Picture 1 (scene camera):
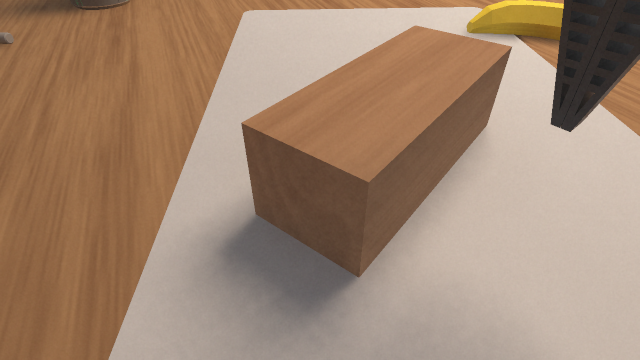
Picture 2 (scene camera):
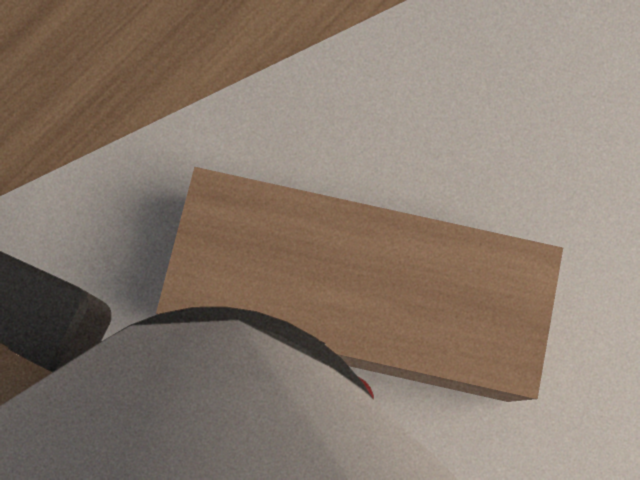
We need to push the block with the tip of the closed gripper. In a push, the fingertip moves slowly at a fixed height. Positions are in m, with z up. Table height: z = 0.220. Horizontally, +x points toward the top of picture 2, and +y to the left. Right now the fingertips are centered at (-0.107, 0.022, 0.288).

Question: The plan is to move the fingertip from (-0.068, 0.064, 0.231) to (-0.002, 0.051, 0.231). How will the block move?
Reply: It slides, and turns clockwise by about 30° (seen from above).
